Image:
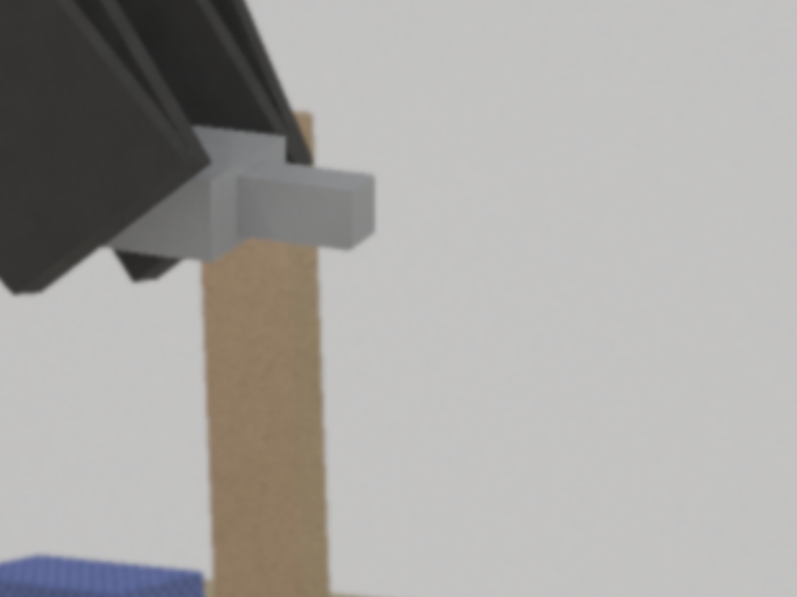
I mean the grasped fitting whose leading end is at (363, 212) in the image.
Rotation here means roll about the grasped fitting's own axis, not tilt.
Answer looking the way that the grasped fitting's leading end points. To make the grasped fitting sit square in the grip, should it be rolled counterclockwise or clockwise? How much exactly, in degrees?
14 deg counterclockwise
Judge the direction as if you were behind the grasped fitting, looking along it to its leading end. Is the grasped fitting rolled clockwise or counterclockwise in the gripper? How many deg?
14 deg clockwise
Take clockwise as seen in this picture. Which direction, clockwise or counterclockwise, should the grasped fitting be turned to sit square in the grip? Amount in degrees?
14 deg clockwise
